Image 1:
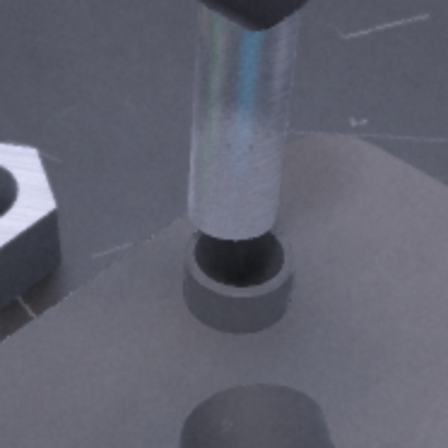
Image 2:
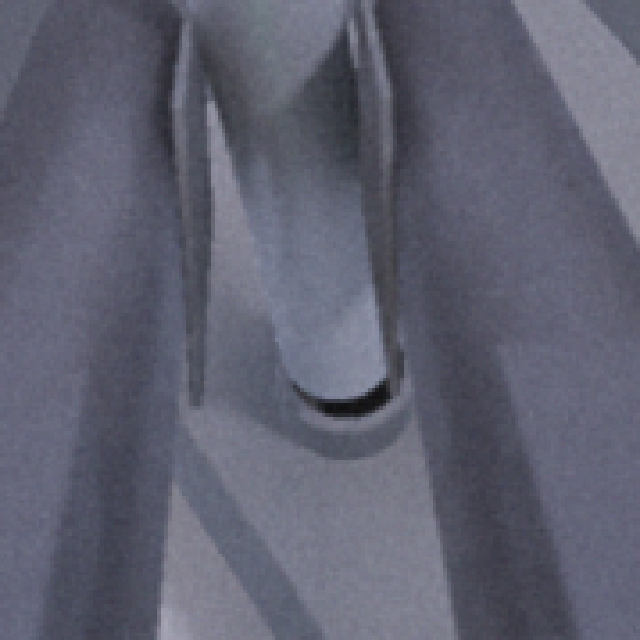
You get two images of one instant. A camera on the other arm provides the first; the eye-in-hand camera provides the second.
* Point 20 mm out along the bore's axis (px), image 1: (248, 137)
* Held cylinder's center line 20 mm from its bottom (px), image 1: (243, 76)
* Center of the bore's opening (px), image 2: (346, 363)
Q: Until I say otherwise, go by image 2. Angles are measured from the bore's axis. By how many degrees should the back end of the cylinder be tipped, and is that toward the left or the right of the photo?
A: 5°, toward the right.
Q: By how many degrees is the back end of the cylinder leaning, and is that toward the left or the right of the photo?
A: 5°, toward the left.
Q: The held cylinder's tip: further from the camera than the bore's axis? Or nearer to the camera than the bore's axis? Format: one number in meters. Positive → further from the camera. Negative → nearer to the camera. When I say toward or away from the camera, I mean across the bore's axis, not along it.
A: -0.001
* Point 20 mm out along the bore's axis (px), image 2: (348, 276)
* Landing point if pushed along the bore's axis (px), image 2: (338, 374)
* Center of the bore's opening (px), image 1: (239, 253)
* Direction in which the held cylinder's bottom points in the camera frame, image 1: [0.03, 0.79, 0.61]
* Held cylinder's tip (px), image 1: (231, 211)
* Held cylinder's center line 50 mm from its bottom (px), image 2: (276, 47)
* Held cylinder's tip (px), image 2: (338, 345)
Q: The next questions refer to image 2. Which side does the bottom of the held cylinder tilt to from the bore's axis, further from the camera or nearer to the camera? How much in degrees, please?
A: Nearer, 2 degrees
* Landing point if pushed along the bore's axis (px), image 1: (229, 250)
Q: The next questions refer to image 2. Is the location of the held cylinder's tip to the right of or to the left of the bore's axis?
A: Left
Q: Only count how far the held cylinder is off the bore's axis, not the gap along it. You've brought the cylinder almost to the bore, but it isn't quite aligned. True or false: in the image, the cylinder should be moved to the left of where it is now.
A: False
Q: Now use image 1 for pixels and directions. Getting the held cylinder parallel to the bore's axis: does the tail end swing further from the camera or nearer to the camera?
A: Nearer
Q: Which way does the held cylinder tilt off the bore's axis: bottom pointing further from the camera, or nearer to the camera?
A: Nearer
